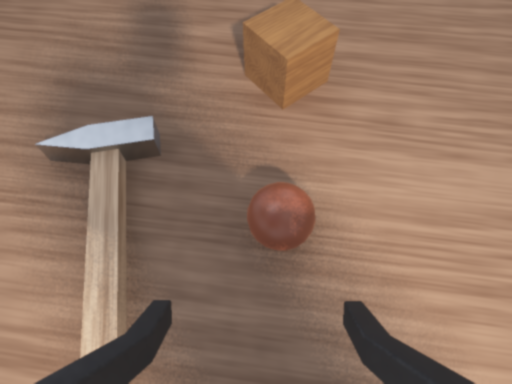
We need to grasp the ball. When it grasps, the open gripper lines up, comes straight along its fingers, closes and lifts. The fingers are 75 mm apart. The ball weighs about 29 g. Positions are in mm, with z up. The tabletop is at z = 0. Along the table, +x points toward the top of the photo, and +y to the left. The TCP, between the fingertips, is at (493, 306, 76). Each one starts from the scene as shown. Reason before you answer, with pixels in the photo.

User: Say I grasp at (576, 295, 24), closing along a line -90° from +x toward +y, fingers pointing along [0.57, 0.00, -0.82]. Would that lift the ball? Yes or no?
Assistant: Open fingertips: (218, 197) and (327, 198)
Their height above the table: 24 mm
Way in: clear.
The fingers overlap it by 28 mm from their tips.
Width at the pads: 42 mm
Once gripped, the pads press on it about 20° from head-on.
Weight: about 29 g
Center of mass: (281, 216)
The pads can hold that.
Answer: Yes

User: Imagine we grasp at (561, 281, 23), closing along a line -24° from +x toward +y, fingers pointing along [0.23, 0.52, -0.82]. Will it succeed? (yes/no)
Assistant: Open fingertips: (273, 269) and (313, 174)
Their height above the table: 23 mm
Way in: clear.
The fingers overlap it by 17 mm from their tips.
Width at the pads: 42 mm
Once gripped, the pads press on it about 20° from head-on.
Weight: about 29 g
Center of mass: (281, 216)
The pads can hold that.
Answer: yes

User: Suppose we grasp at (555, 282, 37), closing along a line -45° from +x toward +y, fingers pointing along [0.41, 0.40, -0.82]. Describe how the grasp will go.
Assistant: Open fingertips: (252, 259) and (334, 181)
Their height above the table: 37 mm
Way in: clear.
The fingers overlap it by 5 mm from their tips.
They meet a corner or a slope.
That's too steep for friction to hold.
Answer: It slips out of the fingers as they lift.

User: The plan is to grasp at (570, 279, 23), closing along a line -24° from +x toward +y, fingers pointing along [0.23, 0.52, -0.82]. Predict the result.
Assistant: Open fingertips: (275, 254) and (315, 163)
Their height above the table: 23 mm
Way in: clear.
The fingers overlap it by 18 mm from their tips.
Width at the pads: 43 mm
Once gripped, the pads press on it about 15° from head-on.
Weight: about 29 g
Center of mass: (281, 216)
The pads can hold that.
Answer: It's held firmly, and lifts cleanly.
